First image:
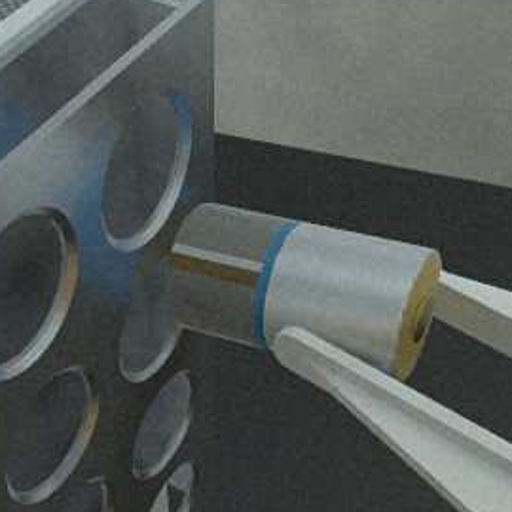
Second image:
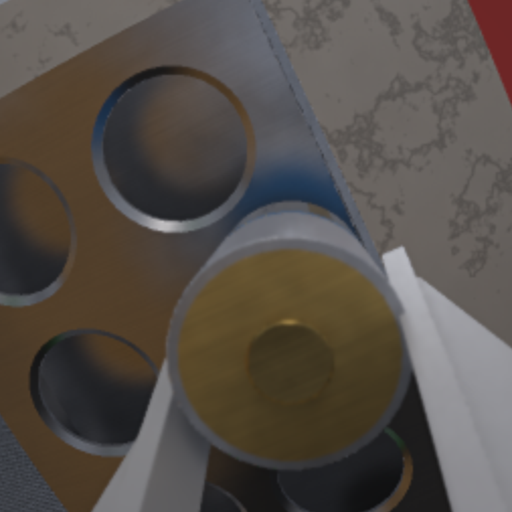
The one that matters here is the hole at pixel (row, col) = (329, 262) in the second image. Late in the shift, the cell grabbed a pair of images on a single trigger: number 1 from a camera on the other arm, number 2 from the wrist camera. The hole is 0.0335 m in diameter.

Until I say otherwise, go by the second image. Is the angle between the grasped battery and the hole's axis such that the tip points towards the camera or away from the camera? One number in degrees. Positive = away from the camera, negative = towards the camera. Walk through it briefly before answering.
If it were straight, the grasped battery would be seen about 19° from end-on
It's seen about 11° from end-on
Its tail end leans 19 - 11 = 8° towards the camera, so its tip points away from the camera
Final answer: 8
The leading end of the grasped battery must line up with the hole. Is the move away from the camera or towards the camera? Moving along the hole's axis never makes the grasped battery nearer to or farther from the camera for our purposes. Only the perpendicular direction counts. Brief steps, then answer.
The second image: tip at (291, 275), hole at (262, 329)
The first image: tip at (196, 265), hole at (158, 318)
Let g be the gap along the axis, d the offset away from the second image's camera, and s the offset to the right in the second image
s ≈ 5.6 mm
In the second image it looks -12.8 mm out along the axis: 0.4 g + 0.91 d - 0.04 s = -12.8
In the first image it looks 3.8 mm out along the axis: 0.91 g + 0.15 d + 0.38 s = 3.8
Solving: g = 4.4 mm, d = -15.8 mm
Final answer: away
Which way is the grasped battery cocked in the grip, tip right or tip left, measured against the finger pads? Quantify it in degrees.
left, 6°
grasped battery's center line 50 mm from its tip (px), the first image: (374, 308)
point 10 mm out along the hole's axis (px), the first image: (190, 331)
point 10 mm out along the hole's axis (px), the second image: (260, 347)
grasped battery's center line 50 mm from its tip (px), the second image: (290, 337)
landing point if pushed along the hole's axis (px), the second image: (291, 269)
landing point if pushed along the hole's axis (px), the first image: (182, 259)
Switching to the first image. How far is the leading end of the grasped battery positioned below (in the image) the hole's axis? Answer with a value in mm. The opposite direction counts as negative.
-16.6
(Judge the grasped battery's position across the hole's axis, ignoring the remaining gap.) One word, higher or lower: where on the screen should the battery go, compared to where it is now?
lower
